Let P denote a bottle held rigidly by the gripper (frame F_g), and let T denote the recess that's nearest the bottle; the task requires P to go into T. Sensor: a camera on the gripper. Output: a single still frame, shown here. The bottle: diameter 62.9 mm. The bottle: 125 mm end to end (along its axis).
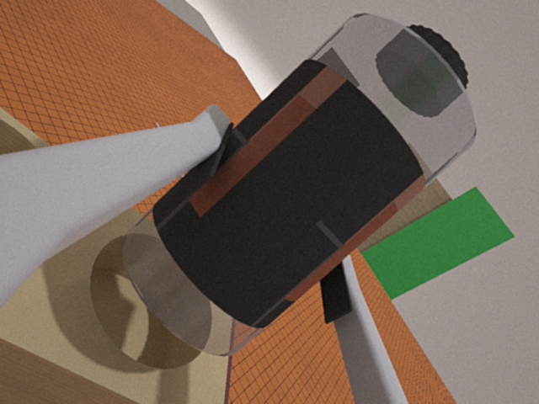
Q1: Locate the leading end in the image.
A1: (185, 288)
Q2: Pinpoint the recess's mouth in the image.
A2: (159, 294)
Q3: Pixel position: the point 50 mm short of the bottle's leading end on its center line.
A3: (278, 202)
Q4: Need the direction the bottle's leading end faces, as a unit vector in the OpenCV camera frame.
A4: [-0.73, 0.68, 0.09]
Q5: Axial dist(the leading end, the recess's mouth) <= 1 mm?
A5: No
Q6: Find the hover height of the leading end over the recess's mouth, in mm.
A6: 23.3 mm
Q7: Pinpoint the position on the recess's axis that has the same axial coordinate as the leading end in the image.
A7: (194, 269)
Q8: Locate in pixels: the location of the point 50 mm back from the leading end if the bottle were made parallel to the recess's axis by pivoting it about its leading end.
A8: (282, 220)
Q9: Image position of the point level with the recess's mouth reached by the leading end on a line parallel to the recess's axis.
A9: (147, 314)
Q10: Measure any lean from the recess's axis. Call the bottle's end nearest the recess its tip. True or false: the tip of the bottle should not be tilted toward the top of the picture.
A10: False
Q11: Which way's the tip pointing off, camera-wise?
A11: Toward the camera.
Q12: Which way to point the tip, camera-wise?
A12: Away from the camera.
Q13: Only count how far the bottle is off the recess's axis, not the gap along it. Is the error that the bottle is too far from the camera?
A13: No
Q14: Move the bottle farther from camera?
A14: Yes
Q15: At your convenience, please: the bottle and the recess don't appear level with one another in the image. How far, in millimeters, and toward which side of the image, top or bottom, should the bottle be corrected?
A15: Toward the top, 4.0 mm
